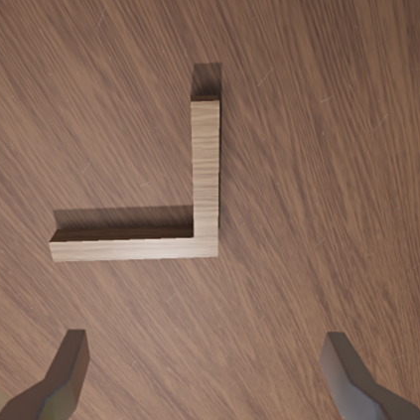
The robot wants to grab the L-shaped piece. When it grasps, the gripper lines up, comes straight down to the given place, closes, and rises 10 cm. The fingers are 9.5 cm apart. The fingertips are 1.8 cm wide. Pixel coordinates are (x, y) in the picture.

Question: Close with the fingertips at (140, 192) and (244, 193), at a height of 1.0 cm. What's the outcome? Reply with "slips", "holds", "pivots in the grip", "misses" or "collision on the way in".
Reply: holds
